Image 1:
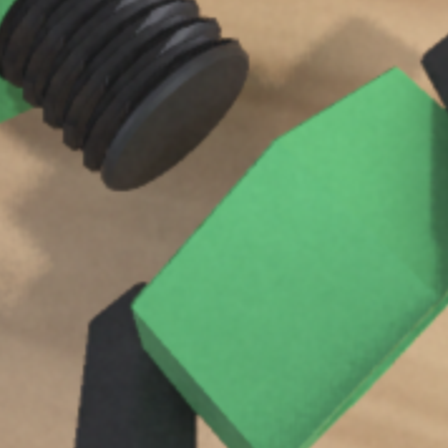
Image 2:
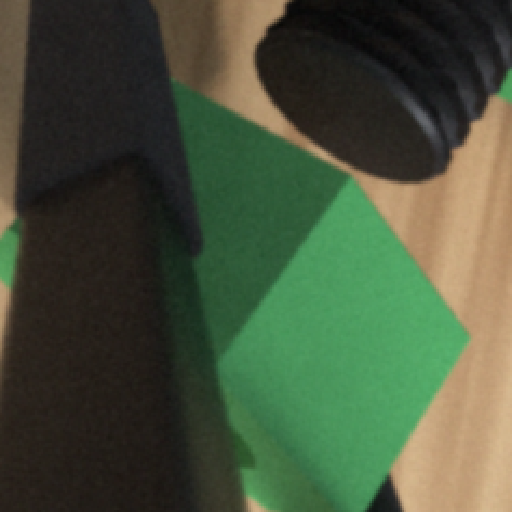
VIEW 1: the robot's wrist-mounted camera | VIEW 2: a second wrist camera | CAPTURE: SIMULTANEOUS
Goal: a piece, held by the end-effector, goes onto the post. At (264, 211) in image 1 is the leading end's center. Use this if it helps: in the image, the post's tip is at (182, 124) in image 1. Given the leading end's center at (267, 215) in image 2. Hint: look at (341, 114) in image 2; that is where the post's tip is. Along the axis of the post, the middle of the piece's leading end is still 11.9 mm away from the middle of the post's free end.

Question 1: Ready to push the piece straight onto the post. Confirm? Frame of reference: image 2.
Yes. It's lined up and straight, so push it straight on.
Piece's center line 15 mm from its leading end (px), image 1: (383, 332)
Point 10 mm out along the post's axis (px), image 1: (252, 196)
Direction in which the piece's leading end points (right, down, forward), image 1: [-0.67, -0.63, 0.39]
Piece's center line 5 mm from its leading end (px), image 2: (233, 262)
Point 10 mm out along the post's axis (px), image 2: (279, 199)
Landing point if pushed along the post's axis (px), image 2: (342, 113)
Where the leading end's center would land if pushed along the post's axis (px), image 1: (180, 125)

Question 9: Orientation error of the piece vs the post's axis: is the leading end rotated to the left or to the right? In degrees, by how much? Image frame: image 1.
0°

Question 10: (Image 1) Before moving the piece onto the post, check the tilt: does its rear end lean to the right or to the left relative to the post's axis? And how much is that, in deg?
0°
